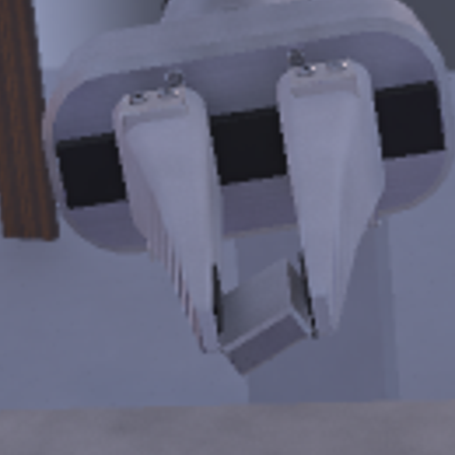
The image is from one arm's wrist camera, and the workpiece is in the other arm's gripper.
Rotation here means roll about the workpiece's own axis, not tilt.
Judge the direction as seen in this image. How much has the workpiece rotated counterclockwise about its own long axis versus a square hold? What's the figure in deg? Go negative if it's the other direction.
25.5
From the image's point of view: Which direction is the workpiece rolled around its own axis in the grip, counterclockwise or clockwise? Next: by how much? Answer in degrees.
25.5° counterclockwise
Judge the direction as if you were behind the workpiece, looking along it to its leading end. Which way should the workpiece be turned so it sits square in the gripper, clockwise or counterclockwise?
Counterclockwise
